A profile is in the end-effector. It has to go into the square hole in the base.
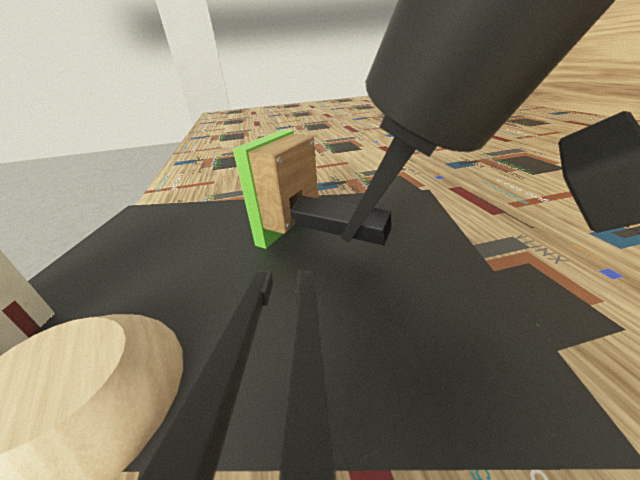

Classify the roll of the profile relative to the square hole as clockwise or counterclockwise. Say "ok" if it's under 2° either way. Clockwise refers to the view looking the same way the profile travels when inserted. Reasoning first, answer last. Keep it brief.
Across its leading end, its midline runs from (293, 218) to (304, 202)
Matched to the square hole, that would run from (292, 215) to (304, 205)
So it's rolled about 20° counterclockwise
Answer: Counterclockwise

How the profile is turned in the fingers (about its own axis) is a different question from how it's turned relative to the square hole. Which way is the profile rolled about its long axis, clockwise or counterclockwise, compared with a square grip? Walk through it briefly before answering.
Across its leading end, its midline runs from (293, 218) to (304, 202)
Square in the fingers, that would run from (292, 217) to (304, 204)
So it's rolled about 11° counterclockwise
Answer: Counterclockwise

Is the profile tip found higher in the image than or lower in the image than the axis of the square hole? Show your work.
Leading end at (298, 210), square hole at (297, 204)
Gap along the axis ≈ 0.3 mm
Pushed straight in, it lands at (298, 210)
Its miss has a component of 5.6 px down in the image
Scale that way ≈ 1.15 px/mm
Offset = 5.6 / 1.15 = 4.9 mm
Answer: Lower

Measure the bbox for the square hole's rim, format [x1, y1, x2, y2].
[288, 189, 304, 220]

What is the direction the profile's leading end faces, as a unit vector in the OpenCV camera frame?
[-0.87, -0.21, 0.45]

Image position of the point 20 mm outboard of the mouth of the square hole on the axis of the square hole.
(317, 208)

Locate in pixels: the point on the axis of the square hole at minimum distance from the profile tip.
(297, 204)

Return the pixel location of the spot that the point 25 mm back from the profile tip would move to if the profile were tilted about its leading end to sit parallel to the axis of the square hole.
(323, 215)

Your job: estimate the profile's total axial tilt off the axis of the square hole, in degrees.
1
